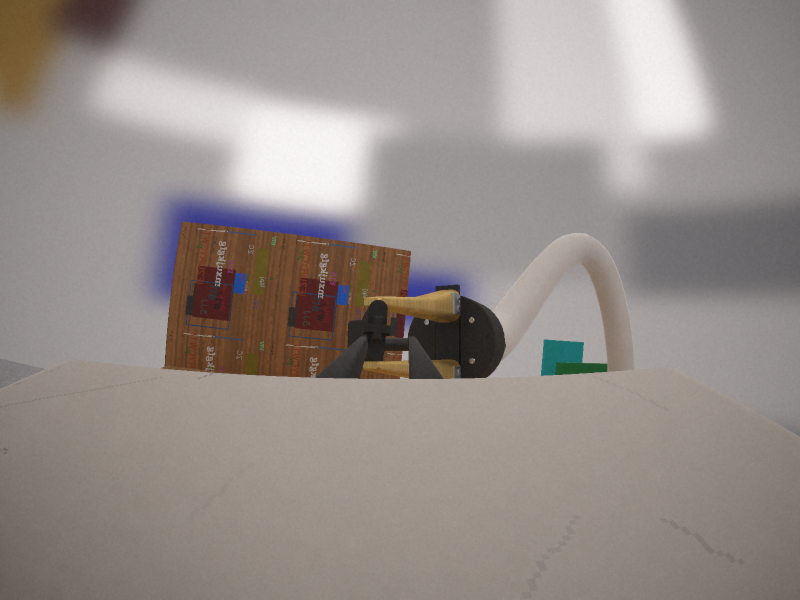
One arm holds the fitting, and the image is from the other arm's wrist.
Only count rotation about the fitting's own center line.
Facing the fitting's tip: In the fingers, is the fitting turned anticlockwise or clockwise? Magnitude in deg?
clockwise, 4 degrees

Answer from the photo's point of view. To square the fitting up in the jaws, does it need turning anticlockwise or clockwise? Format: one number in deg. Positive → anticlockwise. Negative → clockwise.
4

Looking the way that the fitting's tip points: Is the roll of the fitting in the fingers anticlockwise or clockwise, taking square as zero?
anticlockwise
